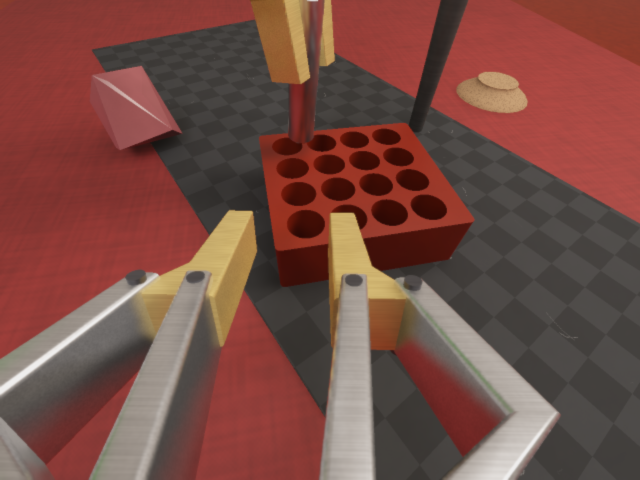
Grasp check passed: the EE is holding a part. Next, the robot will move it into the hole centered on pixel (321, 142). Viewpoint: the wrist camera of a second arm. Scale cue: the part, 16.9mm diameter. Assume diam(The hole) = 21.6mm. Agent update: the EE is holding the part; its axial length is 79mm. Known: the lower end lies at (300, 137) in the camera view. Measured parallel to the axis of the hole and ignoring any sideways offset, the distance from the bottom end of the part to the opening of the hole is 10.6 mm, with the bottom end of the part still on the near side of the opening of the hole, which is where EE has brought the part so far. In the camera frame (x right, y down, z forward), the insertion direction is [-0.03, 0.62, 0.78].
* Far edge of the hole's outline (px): (321, 134)
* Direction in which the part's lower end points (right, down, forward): [-0.09, 0.59, 0.81]
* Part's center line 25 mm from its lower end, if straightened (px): (299, 101)
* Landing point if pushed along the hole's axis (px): (301, 151)

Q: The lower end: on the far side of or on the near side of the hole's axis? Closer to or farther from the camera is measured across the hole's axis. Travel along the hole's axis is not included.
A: Near side

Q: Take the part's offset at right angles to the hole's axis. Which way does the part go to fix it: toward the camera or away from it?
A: Away from the camera, 11 mm.

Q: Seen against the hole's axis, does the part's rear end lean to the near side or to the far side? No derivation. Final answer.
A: Near side

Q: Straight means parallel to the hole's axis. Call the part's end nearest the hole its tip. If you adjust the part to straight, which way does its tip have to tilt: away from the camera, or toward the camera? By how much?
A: Toward the camera, 2 degrees
